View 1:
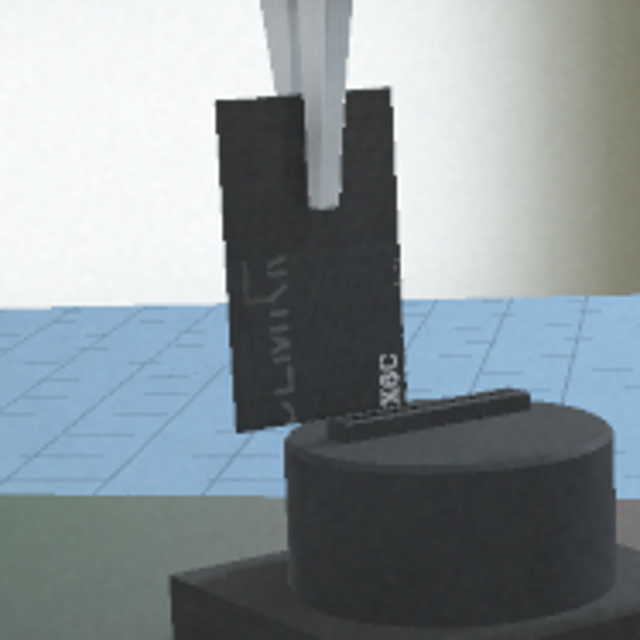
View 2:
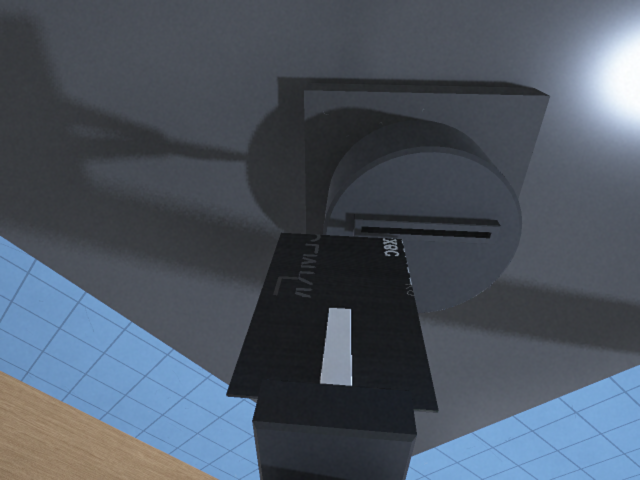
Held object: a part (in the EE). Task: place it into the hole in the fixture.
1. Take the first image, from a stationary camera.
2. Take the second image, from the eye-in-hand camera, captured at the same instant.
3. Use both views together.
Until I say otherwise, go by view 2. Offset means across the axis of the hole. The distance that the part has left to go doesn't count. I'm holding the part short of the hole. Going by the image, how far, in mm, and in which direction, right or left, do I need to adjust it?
37 mm, right
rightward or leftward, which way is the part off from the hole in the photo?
leftward
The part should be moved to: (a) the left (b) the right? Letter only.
b
